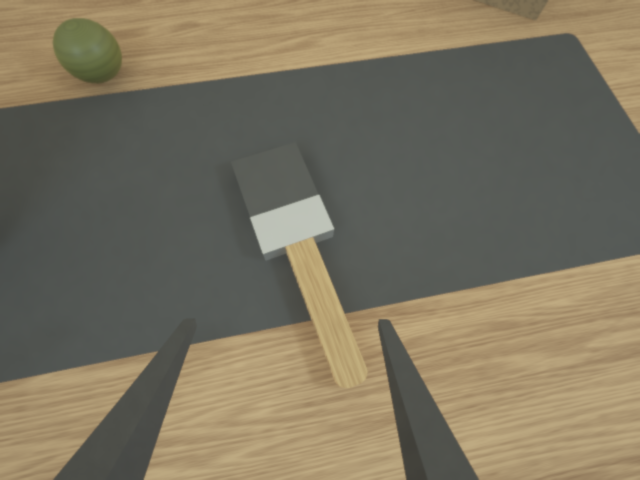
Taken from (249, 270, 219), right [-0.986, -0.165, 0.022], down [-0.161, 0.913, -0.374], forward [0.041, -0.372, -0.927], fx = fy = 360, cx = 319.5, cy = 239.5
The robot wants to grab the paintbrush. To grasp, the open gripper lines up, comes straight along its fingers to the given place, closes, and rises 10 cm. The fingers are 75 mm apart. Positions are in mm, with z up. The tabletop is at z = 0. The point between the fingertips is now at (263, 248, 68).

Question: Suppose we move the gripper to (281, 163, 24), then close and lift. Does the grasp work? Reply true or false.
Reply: false

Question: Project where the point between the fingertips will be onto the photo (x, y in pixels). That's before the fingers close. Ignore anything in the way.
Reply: (290, 190)

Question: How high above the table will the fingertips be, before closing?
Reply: 24 mm
